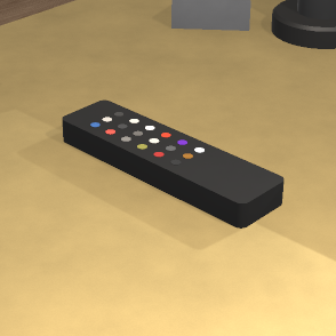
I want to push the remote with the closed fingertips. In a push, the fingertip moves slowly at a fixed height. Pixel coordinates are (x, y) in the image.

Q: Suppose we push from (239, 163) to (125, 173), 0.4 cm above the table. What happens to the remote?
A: It slides, and turns clockwise by about 15° (seen from above).
